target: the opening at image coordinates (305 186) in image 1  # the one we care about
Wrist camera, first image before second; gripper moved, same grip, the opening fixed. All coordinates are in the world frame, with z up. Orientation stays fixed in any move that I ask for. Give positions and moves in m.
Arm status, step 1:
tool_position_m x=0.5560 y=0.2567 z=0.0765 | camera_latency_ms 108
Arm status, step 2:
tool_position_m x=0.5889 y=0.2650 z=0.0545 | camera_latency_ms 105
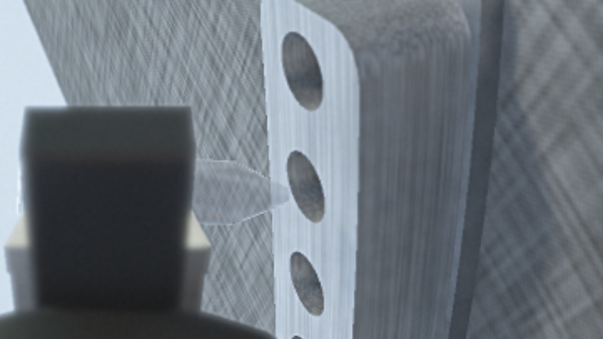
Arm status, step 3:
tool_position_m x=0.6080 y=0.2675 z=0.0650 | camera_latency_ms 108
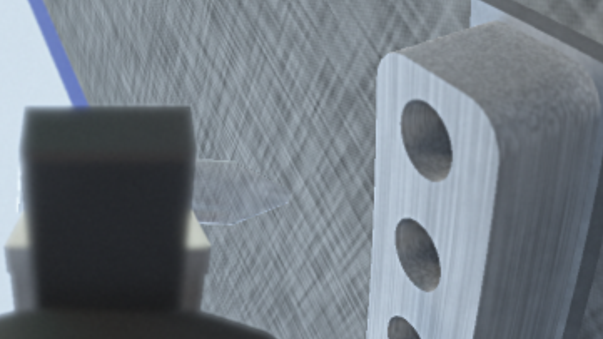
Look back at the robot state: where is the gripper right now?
x=0.6080 y=0.2675 z=0.0650

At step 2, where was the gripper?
x=0.5889 y=0.2650 z=0.0545
